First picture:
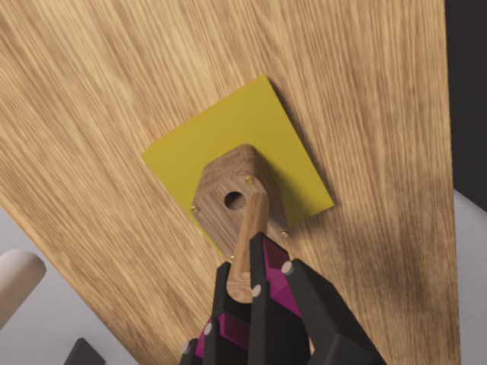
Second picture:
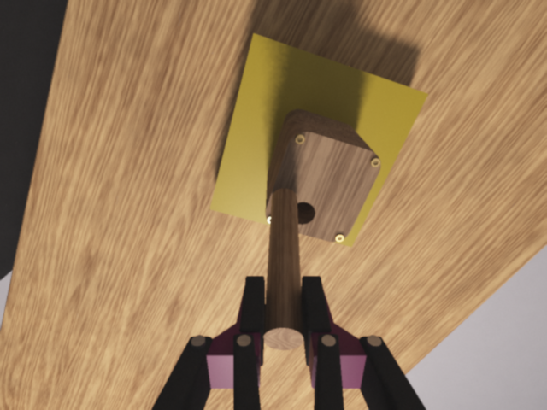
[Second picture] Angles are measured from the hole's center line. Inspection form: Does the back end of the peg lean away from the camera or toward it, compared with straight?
The back end leans 10° away from the camera.
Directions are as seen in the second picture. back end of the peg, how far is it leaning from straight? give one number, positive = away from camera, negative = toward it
+10°
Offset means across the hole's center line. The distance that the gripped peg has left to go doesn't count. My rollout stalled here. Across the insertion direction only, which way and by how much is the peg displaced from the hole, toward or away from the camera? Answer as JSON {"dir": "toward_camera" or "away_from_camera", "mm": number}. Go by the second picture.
{"dir": "toward_camera", "mm": 13.8}
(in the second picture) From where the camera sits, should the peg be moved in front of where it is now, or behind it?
behind
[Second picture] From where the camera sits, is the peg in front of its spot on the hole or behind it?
in front
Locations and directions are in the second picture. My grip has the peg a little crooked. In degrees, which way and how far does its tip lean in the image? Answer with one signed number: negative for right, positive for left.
-3°
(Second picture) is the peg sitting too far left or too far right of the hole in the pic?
too far left
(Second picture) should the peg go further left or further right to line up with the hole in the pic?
further right
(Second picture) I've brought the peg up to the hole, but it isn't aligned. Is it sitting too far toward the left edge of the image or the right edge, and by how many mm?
The left edge, 10.4 mm
